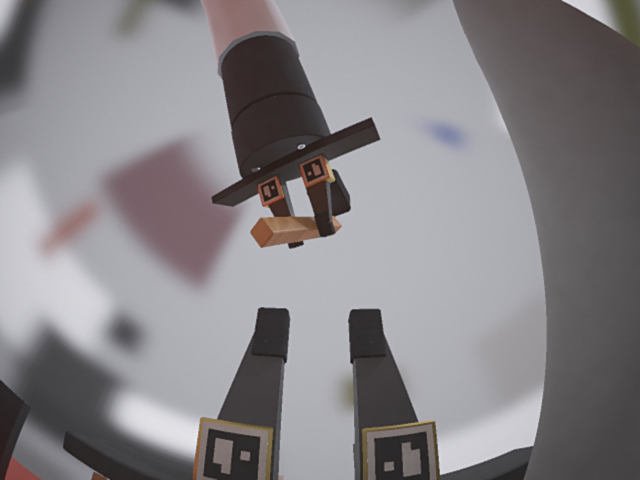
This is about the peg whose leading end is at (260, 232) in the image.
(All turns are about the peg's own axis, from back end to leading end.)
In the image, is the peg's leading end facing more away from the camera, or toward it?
toward

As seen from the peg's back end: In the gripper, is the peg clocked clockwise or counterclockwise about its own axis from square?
clockwise
